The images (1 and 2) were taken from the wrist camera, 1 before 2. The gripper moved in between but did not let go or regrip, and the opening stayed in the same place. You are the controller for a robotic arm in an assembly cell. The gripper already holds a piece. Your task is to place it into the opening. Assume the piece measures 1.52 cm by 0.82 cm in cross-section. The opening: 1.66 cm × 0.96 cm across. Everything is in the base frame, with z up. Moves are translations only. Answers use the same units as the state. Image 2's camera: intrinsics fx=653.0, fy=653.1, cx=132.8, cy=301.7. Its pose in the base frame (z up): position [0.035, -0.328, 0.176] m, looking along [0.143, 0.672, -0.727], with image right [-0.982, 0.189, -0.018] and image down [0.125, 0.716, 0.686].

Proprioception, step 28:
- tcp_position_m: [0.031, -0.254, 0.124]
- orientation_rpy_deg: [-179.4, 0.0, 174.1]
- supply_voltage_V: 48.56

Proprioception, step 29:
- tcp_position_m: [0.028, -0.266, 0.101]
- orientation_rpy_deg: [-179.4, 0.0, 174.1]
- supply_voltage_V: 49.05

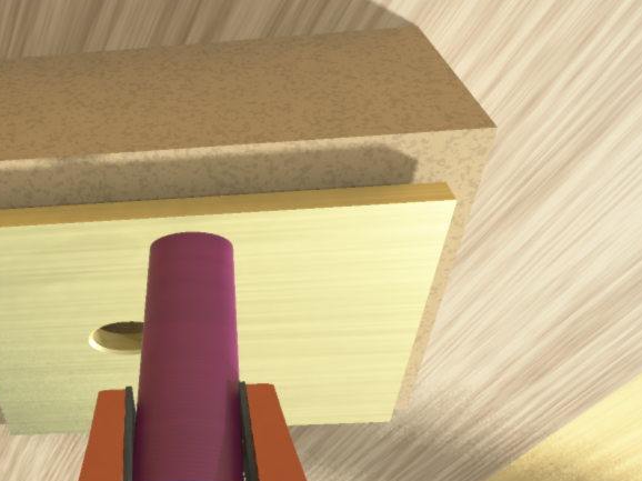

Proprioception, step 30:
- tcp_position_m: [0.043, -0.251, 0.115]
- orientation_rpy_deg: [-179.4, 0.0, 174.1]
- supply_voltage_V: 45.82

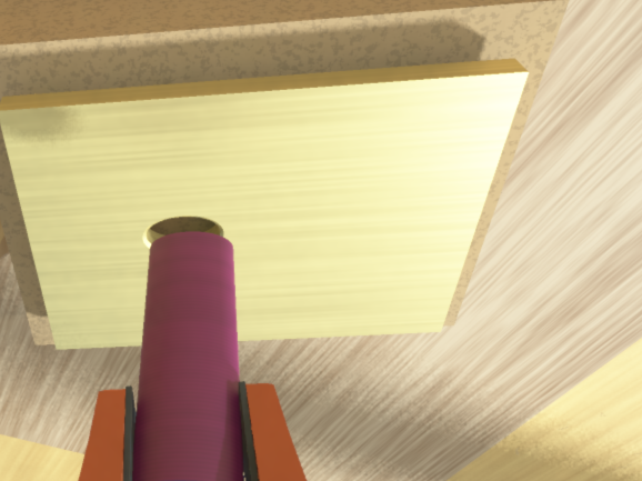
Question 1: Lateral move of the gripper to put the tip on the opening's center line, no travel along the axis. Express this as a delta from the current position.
[0.003, 0.015, 0.000]

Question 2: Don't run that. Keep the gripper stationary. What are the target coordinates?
[0.043, -0.251, 0.115]
